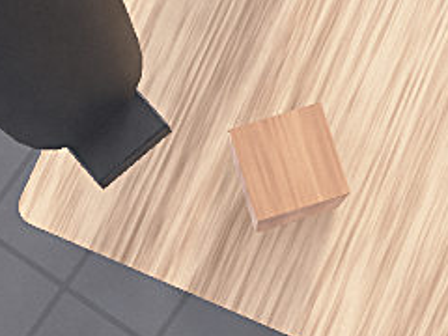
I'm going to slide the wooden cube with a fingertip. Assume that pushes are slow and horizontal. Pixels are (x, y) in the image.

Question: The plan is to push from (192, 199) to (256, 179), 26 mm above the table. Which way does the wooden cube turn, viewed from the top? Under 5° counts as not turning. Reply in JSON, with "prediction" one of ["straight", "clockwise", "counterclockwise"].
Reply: {"prediction": "straight"}

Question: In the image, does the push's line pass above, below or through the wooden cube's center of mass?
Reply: Through it

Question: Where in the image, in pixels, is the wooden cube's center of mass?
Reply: (286, 171)
